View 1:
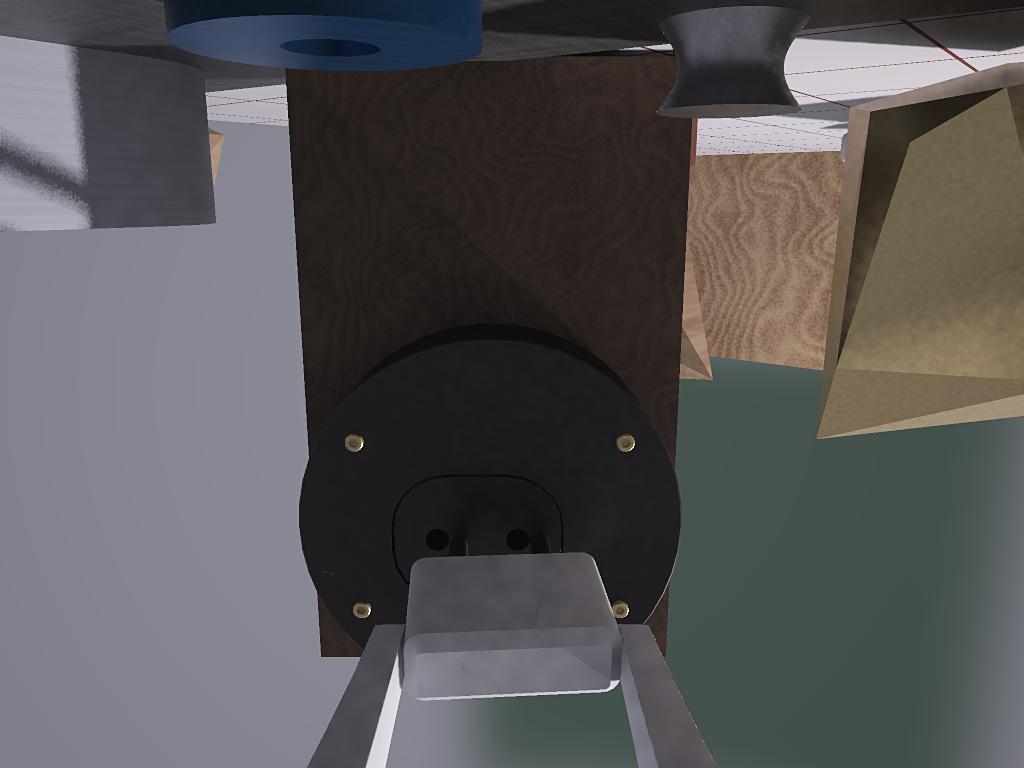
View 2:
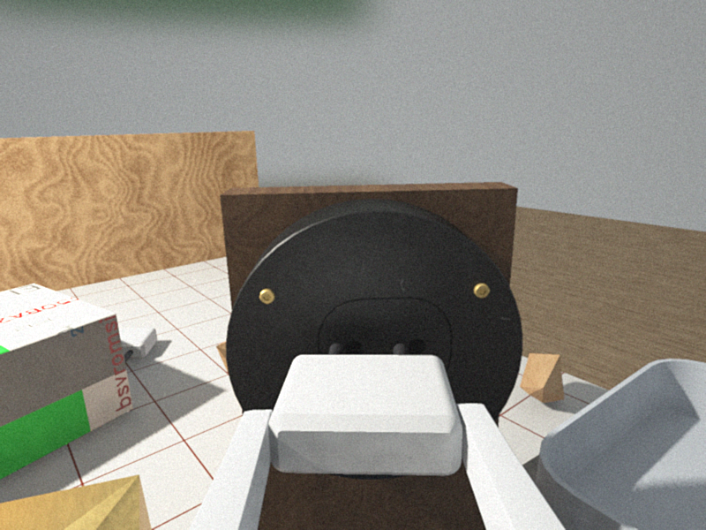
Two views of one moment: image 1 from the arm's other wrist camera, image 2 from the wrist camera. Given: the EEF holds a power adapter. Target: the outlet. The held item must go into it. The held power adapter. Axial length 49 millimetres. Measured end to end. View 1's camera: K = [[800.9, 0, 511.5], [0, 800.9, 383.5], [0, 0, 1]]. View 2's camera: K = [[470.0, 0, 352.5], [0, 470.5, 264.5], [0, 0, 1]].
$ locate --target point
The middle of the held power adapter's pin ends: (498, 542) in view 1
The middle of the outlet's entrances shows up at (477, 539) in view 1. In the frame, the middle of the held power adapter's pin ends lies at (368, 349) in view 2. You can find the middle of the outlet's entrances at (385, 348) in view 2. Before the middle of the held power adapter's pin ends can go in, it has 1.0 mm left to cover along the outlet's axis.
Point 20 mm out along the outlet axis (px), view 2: (392, 383)
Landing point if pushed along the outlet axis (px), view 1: (498, 540)
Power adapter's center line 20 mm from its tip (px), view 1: (504, 586)
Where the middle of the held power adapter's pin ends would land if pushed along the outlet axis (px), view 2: (368, 347)

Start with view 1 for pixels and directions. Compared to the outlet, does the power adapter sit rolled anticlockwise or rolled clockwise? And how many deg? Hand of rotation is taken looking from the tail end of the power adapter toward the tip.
0°

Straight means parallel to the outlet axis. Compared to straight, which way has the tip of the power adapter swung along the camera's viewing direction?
Toward the camera

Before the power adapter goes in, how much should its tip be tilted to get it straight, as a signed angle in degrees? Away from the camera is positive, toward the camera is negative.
+3°

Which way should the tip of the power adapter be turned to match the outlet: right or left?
Right

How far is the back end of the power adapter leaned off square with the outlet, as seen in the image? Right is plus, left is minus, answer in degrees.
4°
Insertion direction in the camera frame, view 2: [-0.02, -0.29, 0.96]
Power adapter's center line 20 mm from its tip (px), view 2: (367, 381)
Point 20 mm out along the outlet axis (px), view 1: (473, 579)
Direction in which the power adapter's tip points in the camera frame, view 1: [-0.07, -0.28, 0.96]

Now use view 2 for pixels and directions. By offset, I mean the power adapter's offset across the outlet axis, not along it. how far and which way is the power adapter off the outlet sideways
5 mm left

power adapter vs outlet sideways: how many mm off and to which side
5 mm, left
